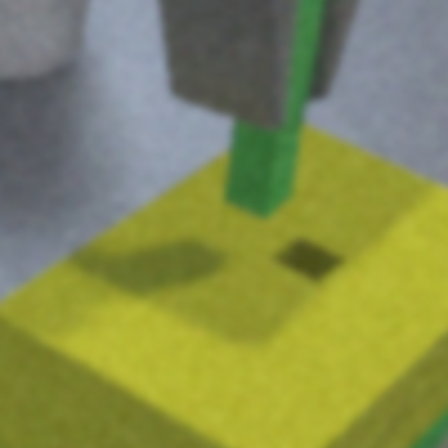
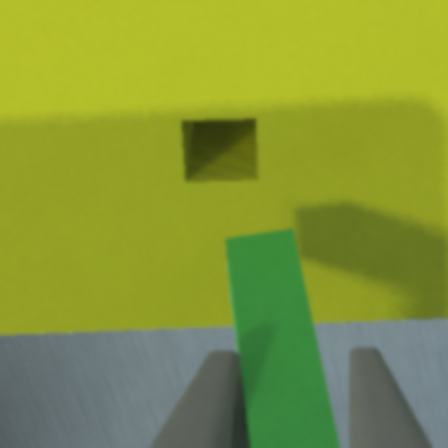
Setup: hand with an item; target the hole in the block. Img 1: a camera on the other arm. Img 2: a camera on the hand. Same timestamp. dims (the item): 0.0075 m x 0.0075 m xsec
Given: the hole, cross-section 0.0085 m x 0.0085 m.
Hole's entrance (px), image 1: [307, 259]
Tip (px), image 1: [257, 198]
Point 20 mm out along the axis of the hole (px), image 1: [336, 147]
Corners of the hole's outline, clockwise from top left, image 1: [269, 258], [298, 236], [346, 259], [317, 283]
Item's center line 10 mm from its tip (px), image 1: [265, 145]
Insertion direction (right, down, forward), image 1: [-0.08, 0.78, 0.62]
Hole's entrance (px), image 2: [220, 150]
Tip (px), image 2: [260, 260]
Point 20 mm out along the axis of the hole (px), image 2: [207, 269]
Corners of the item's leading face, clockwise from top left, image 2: [224, 238], [293, 228], [295, 281], [229, 291]
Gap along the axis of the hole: 9 mm
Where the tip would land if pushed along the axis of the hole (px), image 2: [262, 207]
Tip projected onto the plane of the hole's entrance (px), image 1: [246, 248]

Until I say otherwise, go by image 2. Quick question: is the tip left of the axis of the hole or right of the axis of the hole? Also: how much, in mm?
Right, 5 mm

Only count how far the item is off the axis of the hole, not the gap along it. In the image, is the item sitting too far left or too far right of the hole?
Right

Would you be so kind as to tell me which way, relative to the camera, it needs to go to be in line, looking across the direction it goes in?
Toward the camera

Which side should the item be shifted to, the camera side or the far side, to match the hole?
The camera side, 8 mm.
